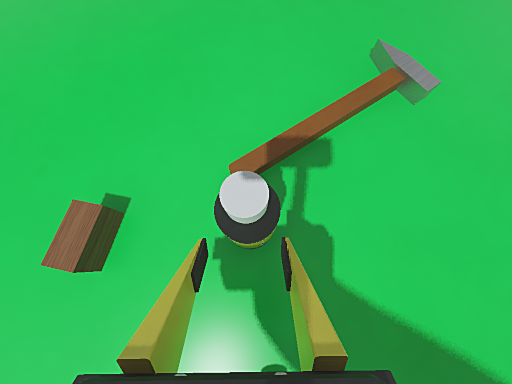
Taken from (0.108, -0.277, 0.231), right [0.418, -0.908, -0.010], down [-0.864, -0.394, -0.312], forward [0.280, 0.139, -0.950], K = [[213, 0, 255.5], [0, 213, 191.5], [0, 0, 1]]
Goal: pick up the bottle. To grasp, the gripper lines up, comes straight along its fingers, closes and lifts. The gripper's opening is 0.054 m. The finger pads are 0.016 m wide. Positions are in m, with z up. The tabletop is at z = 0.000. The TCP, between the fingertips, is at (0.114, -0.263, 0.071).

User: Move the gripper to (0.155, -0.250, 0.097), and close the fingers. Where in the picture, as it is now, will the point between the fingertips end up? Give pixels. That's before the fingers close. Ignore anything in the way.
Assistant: (250, 179)

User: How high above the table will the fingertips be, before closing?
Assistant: 0.097 m

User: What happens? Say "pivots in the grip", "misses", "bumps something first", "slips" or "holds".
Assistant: holds

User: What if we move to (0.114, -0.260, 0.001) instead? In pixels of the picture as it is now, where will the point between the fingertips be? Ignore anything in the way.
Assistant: (245, 249)

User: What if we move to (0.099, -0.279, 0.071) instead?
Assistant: (255, 276)

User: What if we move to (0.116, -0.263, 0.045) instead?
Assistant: (247, 246)

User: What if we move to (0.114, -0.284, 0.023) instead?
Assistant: (267, 259)

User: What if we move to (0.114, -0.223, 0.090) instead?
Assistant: (188, 218)

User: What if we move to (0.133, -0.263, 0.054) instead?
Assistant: (255, 225)

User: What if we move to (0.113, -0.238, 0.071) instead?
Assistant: (213, 233)
